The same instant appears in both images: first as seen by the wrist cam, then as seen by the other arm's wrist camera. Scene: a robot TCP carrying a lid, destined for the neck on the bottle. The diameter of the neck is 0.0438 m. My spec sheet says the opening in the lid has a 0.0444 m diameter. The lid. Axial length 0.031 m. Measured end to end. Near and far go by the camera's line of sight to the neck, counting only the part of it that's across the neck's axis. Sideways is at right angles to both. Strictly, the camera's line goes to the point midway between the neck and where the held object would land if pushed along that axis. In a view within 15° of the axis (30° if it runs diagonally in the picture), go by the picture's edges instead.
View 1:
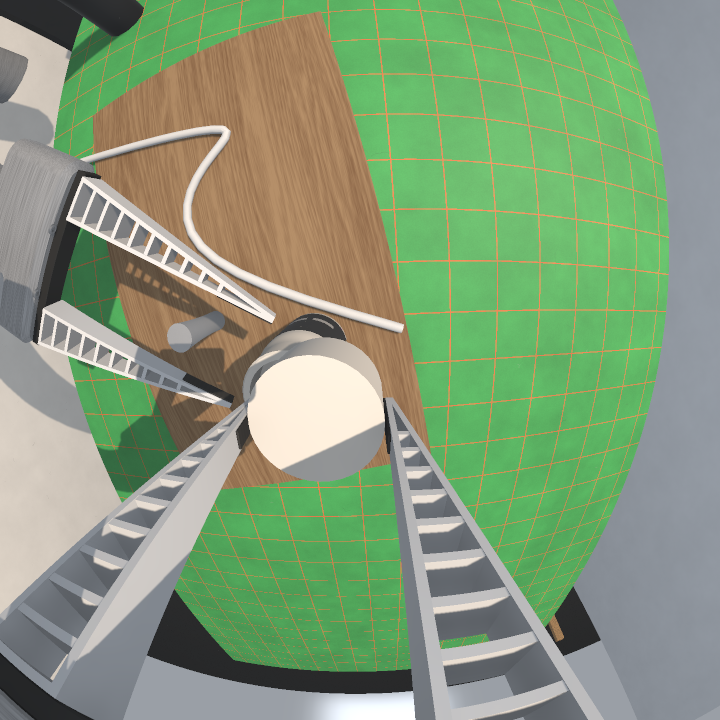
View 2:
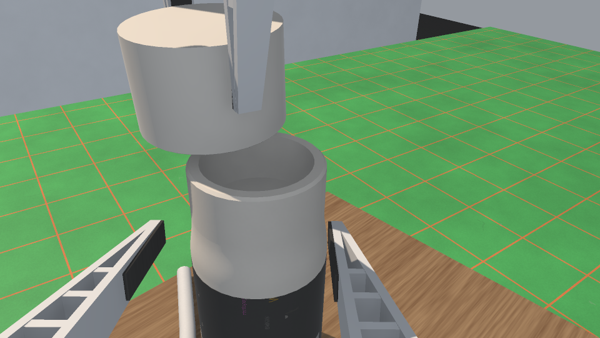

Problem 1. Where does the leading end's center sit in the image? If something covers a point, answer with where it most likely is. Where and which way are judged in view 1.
(326, 392)
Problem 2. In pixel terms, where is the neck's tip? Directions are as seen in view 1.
(286, 396)
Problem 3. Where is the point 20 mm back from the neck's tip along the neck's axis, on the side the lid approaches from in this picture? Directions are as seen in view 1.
(276, 416)
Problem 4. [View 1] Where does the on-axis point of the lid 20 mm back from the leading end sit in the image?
(318, 411)
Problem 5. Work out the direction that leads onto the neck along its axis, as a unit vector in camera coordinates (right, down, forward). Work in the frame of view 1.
[0.01, -0.30, 0.96]
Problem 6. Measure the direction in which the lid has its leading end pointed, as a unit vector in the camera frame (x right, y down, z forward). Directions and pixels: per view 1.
[0.03, -0.25, 0.97]
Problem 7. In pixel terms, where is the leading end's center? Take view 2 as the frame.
(214, 118)
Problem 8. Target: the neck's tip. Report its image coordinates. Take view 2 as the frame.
(257, 159)
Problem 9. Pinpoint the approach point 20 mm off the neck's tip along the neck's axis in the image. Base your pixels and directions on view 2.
(255, 99)
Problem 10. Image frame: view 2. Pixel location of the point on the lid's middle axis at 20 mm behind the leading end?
(207, 59)
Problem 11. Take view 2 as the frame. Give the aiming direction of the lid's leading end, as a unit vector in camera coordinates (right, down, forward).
[0.01, 0.84, 0.54]
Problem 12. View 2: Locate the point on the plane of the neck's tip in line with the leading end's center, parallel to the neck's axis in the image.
(216, 139)
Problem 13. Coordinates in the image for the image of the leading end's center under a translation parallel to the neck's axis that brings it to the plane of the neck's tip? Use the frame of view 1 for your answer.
(327, 385)
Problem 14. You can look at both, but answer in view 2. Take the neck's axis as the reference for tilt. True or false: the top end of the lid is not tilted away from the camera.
True
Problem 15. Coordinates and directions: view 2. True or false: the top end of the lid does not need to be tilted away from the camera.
False
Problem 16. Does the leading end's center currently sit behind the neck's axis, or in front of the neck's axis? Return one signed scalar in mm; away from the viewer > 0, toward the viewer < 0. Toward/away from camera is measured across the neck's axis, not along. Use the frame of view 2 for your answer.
15.6
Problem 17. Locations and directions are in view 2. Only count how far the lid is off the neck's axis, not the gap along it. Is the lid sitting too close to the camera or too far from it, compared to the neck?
Too far
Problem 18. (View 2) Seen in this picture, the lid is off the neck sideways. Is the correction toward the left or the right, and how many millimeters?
Toward the right, 12.7 mm
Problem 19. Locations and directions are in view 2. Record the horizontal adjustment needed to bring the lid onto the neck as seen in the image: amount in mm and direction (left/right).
12.7 mm right
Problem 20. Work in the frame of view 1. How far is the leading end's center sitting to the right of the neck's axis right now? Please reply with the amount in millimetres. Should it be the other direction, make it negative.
15.3
